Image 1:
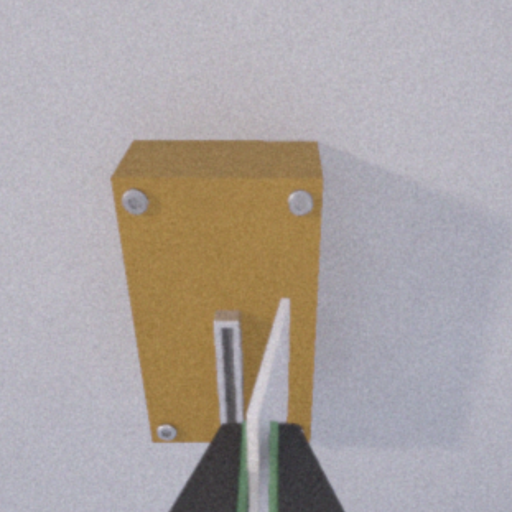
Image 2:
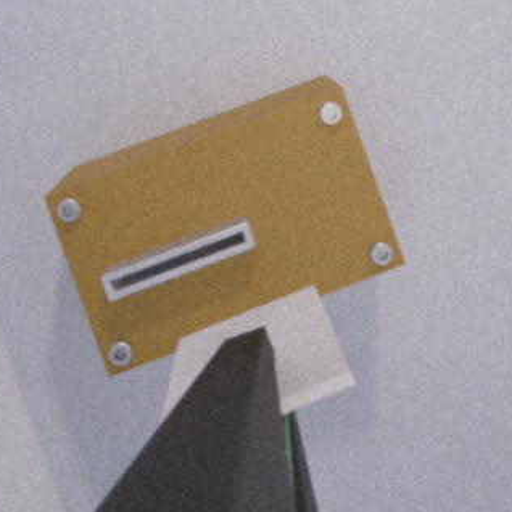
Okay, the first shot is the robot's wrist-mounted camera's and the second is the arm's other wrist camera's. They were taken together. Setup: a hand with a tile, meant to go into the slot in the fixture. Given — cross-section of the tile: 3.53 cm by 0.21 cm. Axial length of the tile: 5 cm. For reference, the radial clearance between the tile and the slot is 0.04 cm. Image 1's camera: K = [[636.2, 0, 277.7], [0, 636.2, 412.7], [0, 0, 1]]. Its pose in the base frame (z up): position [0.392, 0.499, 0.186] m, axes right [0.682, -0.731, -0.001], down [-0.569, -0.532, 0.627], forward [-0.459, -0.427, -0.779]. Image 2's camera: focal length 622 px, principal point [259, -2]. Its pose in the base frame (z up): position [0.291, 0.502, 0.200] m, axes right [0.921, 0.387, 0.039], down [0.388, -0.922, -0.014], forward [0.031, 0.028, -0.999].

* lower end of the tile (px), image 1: [284, 359]
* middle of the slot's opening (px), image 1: [229, 383]
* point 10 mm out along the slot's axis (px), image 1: [227, 404]
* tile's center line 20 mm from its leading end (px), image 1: [274, 402]
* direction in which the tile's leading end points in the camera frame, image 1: [0.13, -0.58, 0.80]
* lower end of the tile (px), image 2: [249, 315]
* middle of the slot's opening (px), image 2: [178, 262]
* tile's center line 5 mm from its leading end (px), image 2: [249, 322]
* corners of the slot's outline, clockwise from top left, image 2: [109, 282], [242, 232], [245, 243], [113, 293]
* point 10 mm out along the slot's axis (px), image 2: [174, 279]
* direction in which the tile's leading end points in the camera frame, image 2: [-0.04, 0.16, 0.99]
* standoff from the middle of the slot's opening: 7.8 mm
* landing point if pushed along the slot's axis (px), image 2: [248, 300]
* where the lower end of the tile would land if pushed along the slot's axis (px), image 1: [284, 343]
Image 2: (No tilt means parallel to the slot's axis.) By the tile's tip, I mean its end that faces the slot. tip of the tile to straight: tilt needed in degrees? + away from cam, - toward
-8°
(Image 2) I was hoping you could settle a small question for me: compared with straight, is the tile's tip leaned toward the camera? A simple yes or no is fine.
No
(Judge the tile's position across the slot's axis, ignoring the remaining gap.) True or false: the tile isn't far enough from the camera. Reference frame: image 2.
False
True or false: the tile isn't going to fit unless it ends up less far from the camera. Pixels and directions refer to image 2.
True
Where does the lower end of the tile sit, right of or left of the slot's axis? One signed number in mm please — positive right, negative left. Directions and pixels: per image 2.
+18.8
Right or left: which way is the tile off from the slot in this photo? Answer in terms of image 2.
It's off to the right.
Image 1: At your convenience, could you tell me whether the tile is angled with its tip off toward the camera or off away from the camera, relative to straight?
Away
